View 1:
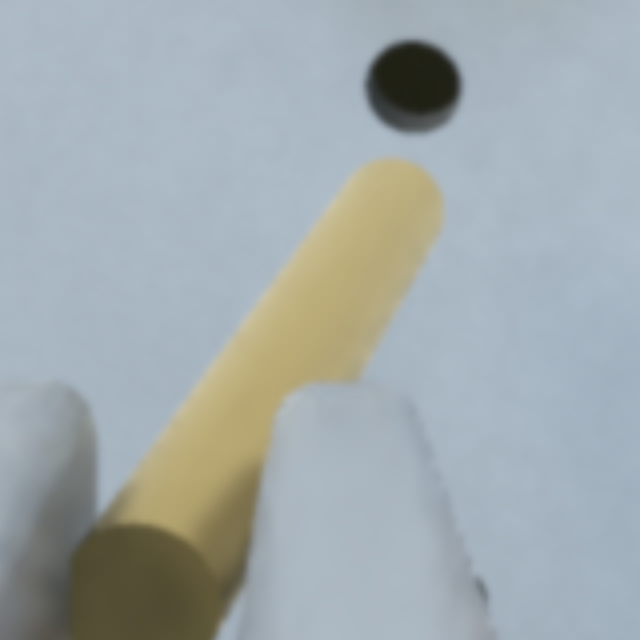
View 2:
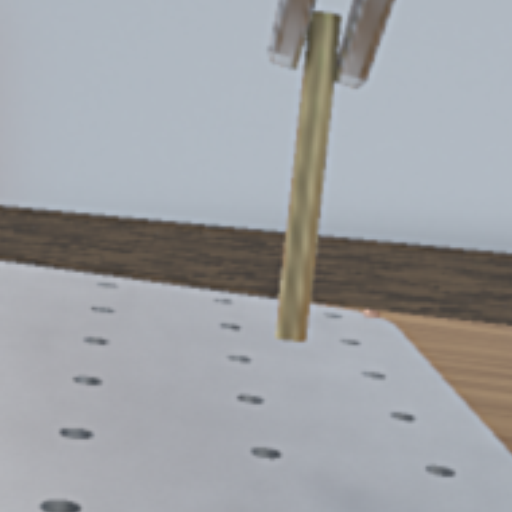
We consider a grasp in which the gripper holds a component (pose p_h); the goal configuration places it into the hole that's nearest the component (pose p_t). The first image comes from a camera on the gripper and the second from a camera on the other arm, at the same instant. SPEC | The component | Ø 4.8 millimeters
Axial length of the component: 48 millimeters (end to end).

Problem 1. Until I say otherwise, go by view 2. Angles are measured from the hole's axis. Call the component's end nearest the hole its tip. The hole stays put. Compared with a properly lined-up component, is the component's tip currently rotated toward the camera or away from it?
The tip is rotated 4.5° toward the camera.
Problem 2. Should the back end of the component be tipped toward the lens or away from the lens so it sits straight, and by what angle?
Toward the lens, 4.5°
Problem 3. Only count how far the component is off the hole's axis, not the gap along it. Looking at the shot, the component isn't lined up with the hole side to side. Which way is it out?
Right
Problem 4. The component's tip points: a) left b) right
b
